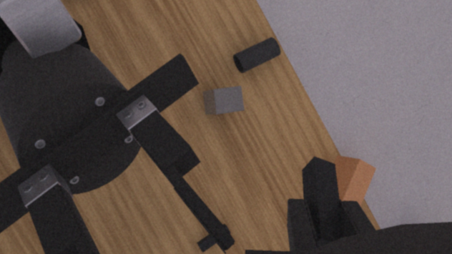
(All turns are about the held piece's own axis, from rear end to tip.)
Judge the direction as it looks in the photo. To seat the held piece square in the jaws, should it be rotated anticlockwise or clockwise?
Anticlockwise
